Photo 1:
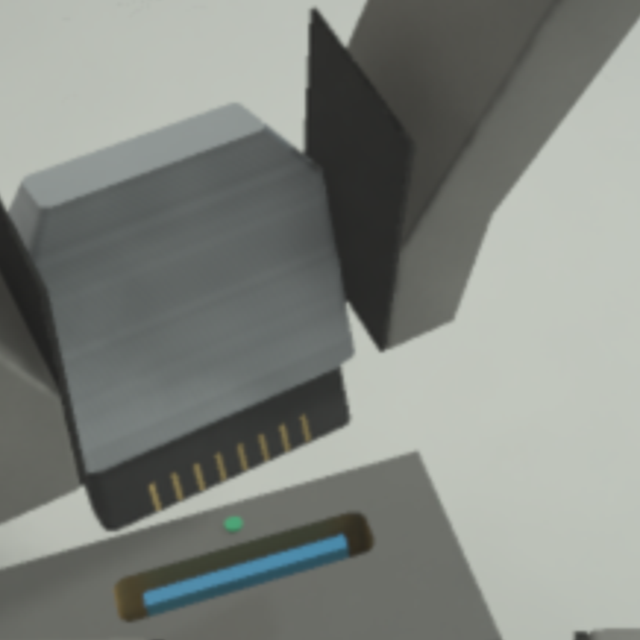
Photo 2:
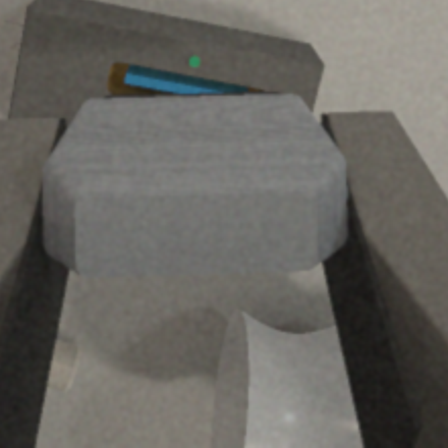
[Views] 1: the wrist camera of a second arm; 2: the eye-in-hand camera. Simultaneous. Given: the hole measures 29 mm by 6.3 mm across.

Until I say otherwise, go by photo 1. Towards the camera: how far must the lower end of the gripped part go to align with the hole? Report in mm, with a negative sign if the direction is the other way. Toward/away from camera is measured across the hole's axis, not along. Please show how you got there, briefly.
Photo 1: leading end at [224, 463], hole at [245, 565]
Photo 2: leading end at [192, 111], hole at [187, 91]
Let g be the gap along the axis, d the offset away from photo 1's camera, and s the offset to the right in photo 1
s ≈ 0.2 mm
In photo 1 it looks 10.8 mm out along the axis: 0.64 g + 0.77 d = 10.8
In photo 2 it looks 3.0 mm out along the axis: 0.38 g - 0.9 d + 0.22 s = 3.0
Solving: g = 13.8 mm, d = 2.5 mm
Answer: 2.5

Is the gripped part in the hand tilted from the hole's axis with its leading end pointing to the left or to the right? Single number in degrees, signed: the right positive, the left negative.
2

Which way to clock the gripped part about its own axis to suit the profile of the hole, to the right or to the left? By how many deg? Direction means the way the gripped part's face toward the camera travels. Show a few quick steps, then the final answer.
Across its leading end, its midline runs from [97, 521] to [343, 409]
Matched to the hole, that would run from [91, 502] to [354, 425]
So it's rolled about 13° to the right
Answer: left, 13°

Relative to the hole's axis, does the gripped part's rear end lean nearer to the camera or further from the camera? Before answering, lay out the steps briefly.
If it were straight, the gripped part would be seen about 43° from end-on
It's seen about 51° from end-on
Its rear end leans 51 - 43 = 8° further from the camera, so its leading end points nearer to the camera
Answer: further

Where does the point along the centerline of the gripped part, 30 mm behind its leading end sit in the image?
[162, 223]

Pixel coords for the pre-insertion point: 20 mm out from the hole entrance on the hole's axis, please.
[217, 440]

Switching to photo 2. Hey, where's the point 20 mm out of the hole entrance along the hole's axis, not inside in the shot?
[187, 145]

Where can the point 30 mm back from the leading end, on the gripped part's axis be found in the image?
[195, 197]

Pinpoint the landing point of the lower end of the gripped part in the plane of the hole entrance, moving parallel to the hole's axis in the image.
[192, 79]

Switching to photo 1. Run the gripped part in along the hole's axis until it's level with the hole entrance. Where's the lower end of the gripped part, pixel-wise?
[243, 547]
